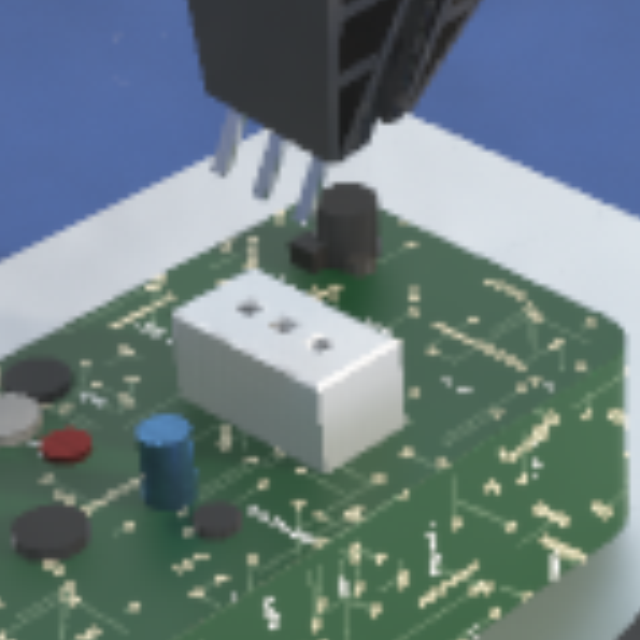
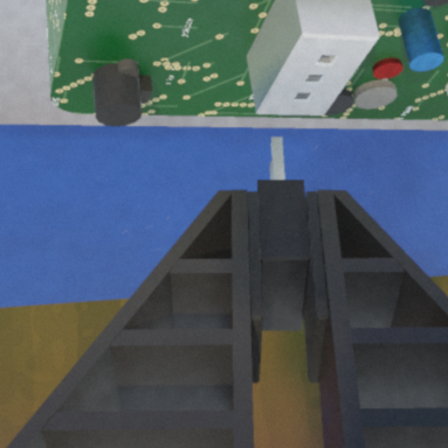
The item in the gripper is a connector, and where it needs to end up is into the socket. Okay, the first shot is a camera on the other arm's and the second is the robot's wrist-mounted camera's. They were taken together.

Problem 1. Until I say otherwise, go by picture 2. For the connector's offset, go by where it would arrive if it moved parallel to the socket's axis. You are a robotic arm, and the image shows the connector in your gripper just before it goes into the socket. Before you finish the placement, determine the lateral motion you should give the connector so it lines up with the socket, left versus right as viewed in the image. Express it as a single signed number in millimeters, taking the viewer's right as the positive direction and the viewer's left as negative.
+8 mm
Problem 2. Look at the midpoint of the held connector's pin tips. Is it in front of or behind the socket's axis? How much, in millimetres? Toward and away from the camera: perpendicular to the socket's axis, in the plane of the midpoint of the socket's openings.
Behind, 5 mm
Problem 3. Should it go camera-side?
Yes.
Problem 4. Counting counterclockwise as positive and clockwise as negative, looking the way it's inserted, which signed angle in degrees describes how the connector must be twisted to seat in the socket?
-14.0°
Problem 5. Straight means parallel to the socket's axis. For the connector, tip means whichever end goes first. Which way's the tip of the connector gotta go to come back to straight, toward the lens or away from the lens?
Toward
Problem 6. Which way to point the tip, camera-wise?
Toward the camera.
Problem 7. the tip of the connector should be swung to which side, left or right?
left
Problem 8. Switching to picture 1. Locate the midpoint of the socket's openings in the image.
(284, 324)
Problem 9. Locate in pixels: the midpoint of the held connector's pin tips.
(261, 195)
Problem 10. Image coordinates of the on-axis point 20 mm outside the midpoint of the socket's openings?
(270, 156)
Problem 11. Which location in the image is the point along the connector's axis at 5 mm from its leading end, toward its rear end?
(273, 156)
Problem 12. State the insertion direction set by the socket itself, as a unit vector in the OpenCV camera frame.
[-0.06, 0.83, 0.55]
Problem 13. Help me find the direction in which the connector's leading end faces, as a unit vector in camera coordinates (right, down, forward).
[-0.37, 0.78, 0.50]
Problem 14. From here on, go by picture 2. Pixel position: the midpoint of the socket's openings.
(314, 79)
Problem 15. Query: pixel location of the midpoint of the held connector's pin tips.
(275, 165)
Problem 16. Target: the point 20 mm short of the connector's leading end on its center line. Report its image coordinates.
(281, 277)
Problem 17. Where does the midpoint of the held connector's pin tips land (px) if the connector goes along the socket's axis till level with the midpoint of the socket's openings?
(265, 106)
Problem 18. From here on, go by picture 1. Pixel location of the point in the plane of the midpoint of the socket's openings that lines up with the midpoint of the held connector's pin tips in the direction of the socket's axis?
(268, 276)
